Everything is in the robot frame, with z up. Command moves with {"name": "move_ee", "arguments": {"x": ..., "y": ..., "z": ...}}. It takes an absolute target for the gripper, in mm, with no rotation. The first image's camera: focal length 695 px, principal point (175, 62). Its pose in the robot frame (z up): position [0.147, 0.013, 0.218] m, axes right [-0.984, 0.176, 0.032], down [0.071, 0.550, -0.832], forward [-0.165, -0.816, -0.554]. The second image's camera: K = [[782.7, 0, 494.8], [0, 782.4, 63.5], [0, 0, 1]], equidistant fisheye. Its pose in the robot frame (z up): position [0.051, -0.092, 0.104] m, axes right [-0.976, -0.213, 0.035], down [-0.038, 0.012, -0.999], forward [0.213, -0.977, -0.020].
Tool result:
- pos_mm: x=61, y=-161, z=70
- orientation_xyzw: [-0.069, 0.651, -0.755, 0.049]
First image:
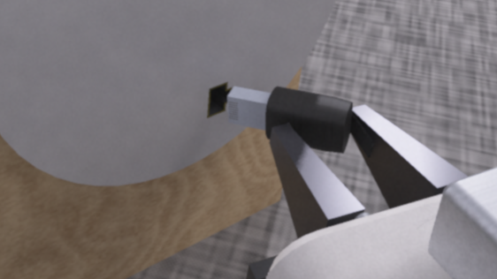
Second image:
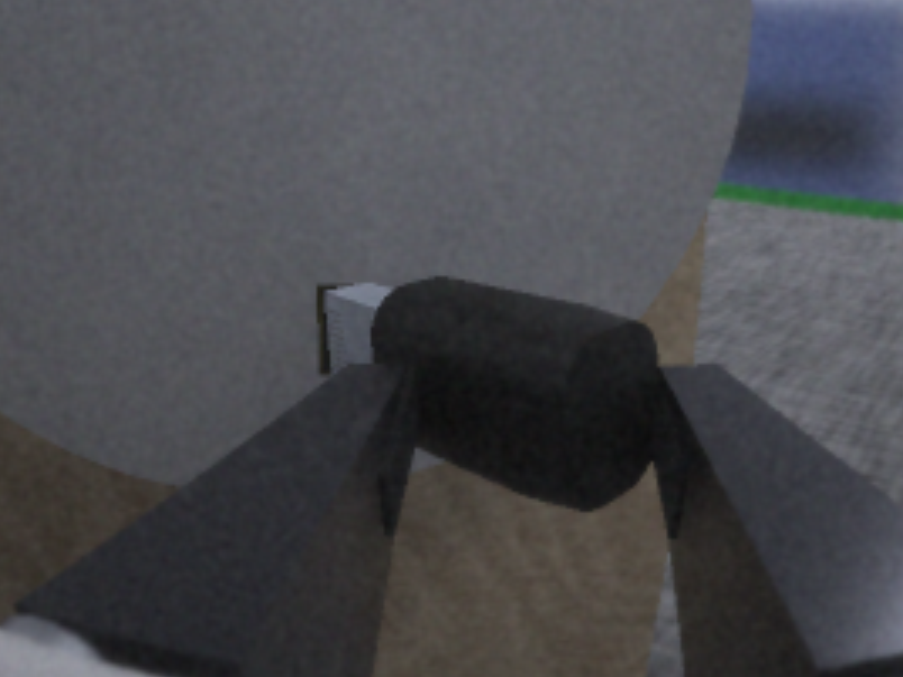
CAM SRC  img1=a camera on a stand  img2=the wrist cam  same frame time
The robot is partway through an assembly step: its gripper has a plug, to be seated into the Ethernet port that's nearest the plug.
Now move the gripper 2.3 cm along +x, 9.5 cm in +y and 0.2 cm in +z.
{"name": "move_ee", "arguments": {"x": 84, "y": -66, "z": 72}}
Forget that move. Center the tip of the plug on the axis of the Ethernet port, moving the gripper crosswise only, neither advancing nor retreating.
{"name": "move_ee", "arguments": {"x": 61, "y": -161, "z": 67}}
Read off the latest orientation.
[-0.069, 0.651, -0.755, 0.049]
